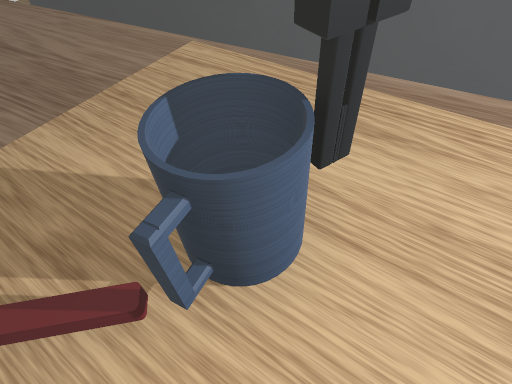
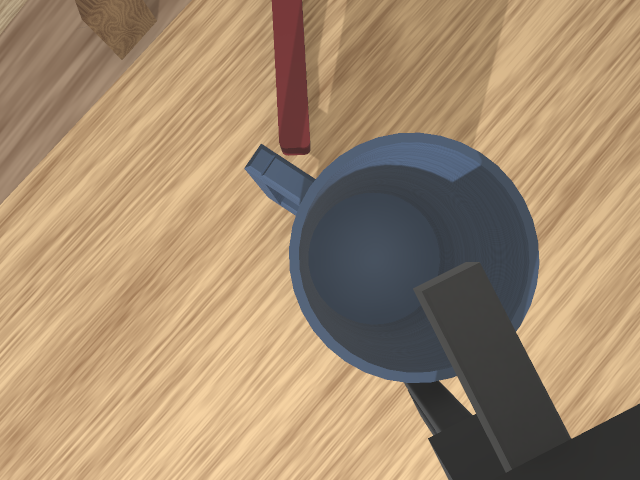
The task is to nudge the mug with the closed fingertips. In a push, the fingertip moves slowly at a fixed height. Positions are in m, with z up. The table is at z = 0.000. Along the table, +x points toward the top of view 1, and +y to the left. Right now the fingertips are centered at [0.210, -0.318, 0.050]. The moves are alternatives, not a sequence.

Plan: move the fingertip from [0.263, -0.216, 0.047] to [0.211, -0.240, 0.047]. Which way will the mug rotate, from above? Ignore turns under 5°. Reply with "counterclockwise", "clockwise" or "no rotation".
no rotation

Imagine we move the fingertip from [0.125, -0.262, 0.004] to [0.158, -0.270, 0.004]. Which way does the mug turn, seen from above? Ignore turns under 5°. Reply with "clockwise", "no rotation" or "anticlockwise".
anticlockwise

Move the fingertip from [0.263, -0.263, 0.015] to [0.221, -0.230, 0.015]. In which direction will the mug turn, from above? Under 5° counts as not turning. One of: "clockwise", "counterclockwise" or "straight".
counterclockwise
